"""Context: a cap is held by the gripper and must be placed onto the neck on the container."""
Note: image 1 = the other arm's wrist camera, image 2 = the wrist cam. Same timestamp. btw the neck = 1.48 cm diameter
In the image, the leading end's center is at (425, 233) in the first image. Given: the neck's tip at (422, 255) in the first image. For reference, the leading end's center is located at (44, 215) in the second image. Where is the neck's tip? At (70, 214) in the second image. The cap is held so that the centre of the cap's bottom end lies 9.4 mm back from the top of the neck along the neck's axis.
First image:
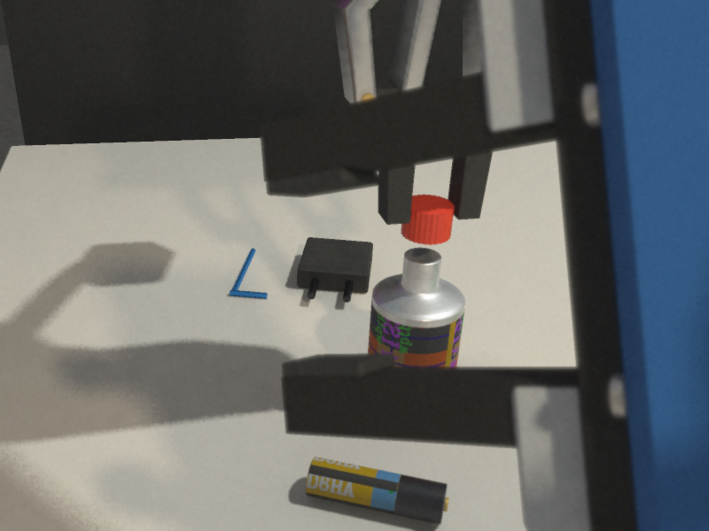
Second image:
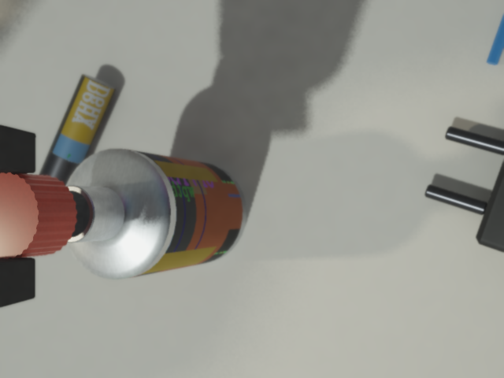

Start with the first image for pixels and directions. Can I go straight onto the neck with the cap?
Yes. It's lined up and straight, so slide it straight on.
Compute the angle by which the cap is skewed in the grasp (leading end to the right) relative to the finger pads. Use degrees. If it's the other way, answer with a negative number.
0
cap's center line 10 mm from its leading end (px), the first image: (428, 210)
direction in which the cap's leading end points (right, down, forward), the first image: [-0.05, 0.88, 0.47]
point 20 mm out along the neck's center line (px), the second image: (11, 214)
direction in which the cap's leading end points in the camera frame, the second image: [0.37, 0.03, 0.93]
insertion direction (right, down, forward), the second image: [0.37, 0.03, 0.93]
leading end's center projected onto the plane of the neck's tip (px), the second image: (70, 214)
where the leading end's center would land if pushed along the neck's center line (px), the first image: (423, 255)
